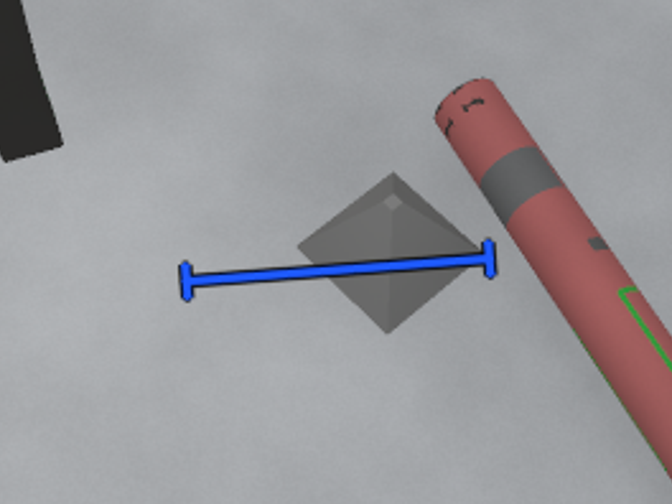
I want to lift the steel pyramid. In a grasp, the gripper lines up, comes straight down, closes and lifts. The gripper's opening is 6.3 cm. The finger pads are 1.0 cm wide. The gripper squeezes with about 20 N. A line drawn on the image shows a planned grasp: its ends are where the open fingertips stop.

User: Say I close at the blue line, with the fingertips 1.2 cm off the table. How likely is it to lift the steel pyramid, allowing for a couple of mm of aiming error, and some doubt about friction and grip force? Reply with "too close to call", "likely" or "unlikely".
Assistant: unlikely
